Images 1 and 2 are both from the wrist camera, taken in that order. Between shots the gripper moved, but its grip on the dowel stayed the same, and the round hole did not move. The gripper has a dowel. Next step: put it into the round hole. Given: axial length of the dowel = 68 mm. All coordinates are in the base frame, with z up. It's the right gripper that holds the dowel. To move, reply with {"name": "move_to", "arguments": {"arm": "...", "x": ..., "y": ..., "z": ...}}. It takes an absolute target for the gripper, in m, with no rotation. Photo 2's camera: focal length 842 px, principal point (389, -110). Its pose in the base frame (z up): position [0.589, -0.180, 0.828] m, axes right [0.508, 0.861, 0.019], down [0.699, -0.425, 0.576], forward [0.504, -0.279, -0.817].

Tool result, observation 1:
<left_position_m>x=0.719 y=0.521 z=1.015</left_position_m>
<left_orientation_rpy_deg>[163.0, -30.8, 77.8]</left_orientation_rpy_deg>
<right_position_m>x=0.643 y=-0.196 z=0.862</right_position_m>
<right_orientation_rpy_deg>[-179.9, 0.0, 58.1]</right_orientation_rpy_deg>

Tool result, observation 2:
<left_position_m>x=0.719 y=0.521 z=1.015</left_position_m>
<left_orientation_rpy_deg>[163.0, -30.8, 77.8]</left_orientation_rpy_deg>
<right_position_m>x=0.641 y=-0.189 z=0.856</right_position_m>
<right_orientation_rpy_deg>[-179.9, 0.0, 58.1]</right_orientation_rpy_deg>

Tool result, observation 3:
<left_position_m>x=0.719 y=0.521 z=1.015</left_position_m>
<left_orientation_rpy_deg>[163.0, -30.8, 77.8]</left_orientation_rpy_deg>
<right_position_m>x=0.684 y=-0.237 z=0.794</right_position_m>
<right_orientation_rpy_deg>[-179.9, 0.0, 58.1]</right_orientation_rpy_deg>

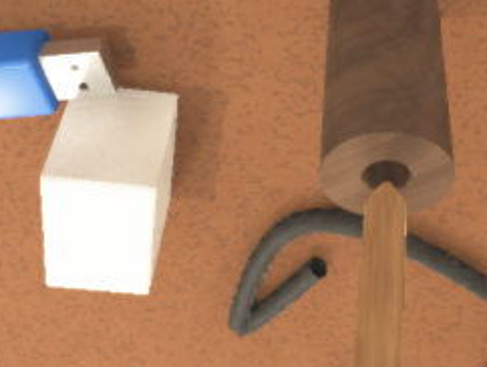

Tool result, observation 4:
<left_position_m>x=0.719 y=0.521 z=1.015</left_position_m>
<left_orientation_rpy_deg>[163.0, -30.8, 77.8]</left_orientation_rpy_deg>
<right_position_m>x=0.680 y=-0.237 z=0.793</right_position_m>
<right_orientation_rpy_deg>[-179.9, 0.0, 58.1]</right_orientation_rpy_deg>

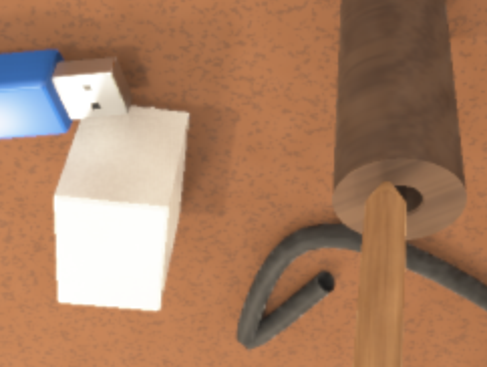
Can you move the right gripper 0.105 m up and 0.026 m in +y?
{"name": "move_to", "arguments": {"arm": "right", "x": 0.680, "y": -0.211, "z": 0.898}}
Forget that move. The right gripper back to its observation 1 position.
{"name": "move_to", "arguments": {"arm": "right", "x": 0.643, "y": -0.196, "z": 0.862}}
